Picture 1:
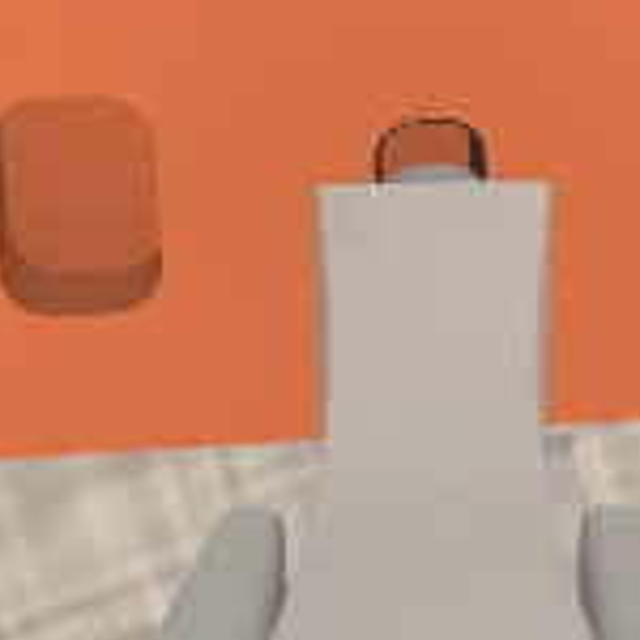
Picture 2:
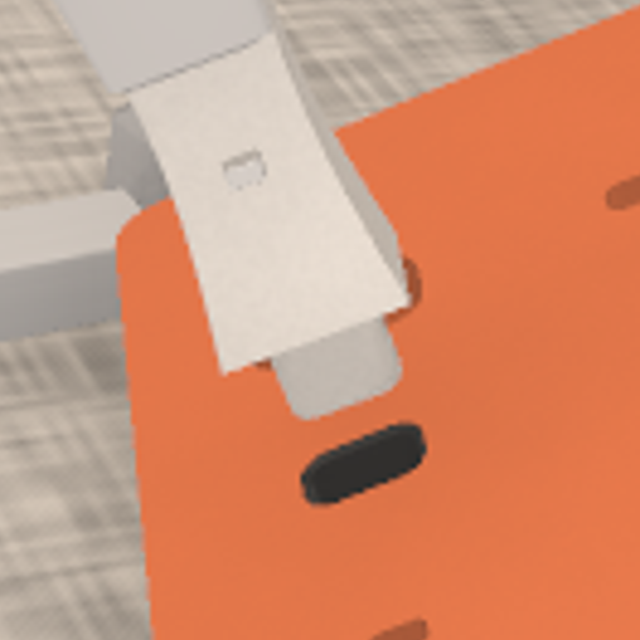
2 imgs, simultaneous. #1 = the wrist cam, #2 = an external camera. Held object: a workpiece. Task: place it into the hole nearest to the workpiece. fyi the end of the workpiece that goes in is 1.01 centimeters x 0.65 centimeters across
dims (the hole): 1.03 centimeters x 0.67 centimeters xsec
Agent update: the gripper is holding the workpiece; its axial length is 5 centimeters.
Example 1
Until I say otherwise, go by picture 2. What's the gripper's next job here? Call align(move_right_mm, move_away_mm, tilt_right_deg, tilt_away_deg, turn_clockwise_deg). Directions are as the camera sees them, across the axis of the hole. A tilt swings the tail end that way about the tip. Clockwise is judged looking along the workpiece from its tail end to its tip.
align(-1.6, -0.1, -2, -5, 0)
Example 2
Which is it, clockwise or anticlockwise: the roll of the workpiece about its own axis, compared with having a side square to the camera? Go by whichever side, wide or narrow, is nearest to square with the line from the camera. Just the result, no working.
clockwise
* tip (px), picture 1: (434, 229)
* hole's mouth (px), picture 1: (430, 191)
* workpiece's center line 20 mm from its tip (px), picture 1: (433, 409)
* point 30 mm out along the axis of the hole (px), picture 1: (475, 468)
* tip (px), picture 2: (347, 388)
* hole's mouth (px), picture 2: (363, 463)
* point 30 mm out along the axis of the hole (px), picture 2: (229, 189)
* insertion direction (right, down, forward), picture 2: [0.39, 0.81, 0.43]
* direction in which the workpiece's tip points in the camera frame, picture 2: [0.36, 0.86, 0.36]
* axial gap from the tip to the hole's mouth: 8 mm
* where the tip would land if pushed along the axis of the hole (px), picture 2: (379, 454)
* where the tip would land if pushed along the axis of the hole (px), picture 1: (424, 172)
